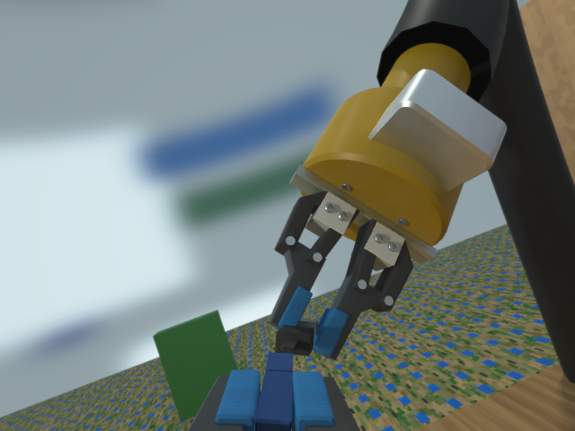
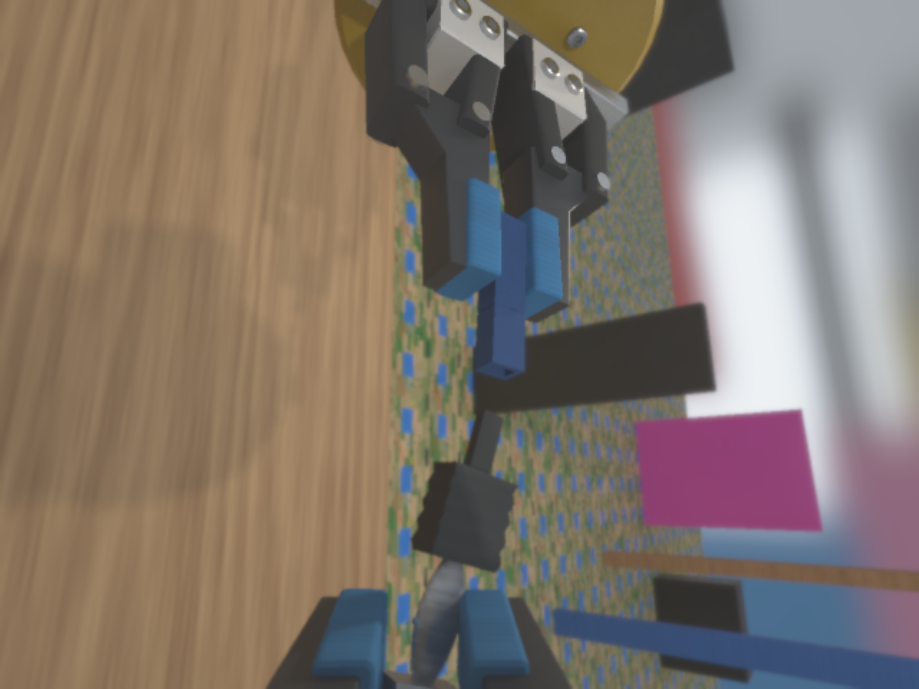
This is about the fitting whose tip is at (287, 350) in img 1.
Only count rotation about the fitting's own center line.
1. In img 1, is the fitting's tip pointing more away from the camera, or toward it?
toward

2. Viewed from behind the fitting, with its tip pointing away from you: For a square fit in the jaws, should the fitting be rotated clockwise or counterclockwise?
counterclockwise
